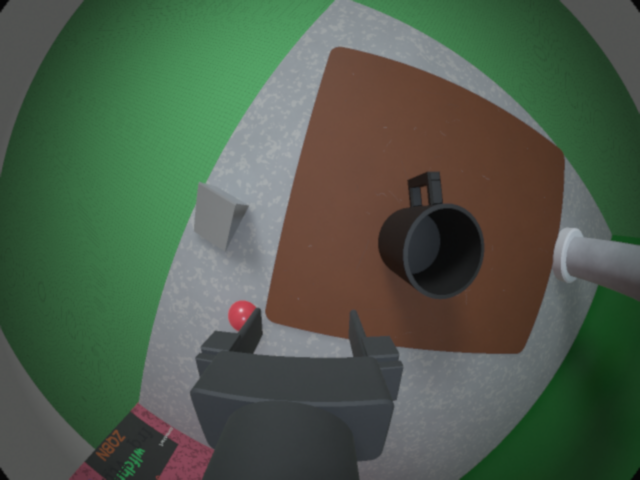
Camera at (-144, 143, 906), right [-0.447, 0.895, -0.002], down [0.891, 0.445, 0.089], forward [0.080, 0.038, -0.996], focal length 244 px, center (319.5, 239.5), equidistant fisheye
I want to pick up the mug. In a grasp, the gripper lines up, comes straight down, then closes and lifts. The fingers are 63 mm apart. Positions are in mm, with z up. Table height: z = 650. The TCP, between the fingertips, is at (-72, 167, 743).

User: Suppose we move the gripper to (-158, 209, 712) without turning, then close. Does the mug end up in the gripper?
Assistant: Yes

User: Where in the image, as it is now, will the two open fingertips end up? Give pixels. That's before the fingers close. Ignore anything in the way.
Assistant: (362, 239) and (433, 240)
